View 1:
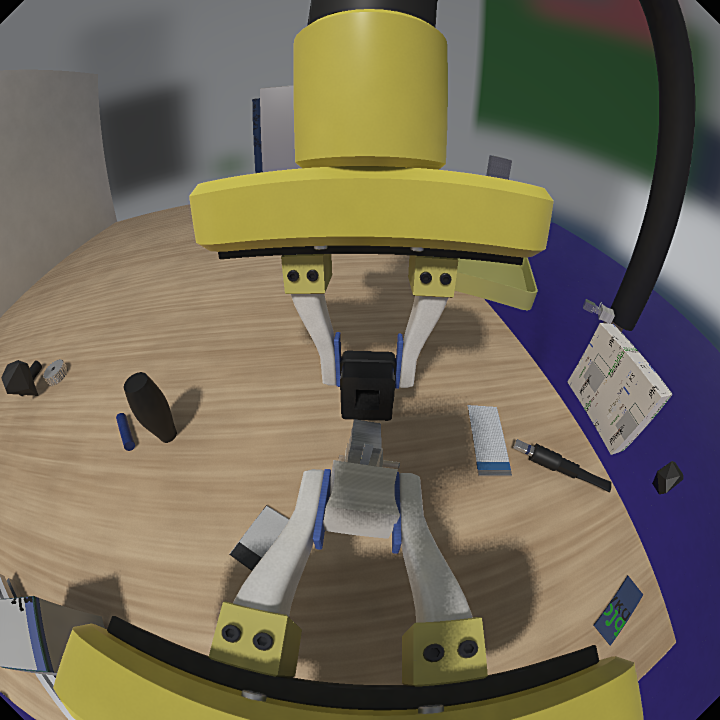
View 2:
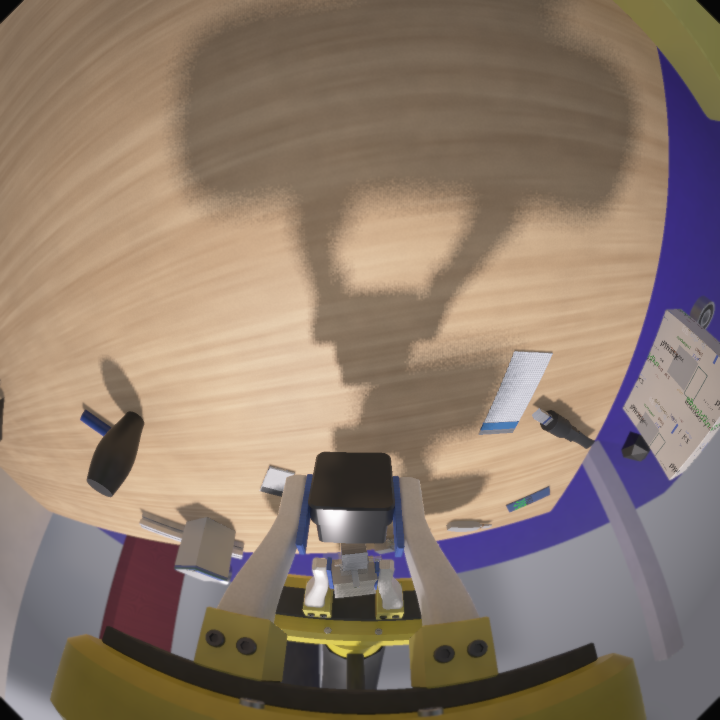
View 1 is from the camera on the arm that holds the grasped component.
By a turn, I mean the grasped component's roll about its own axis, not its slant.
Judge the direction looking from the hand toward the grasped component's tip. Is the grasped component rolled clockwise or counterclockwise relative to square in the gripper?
clockwise

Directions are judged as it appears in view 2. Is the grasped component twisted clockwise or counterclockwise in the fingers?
counterclockwise
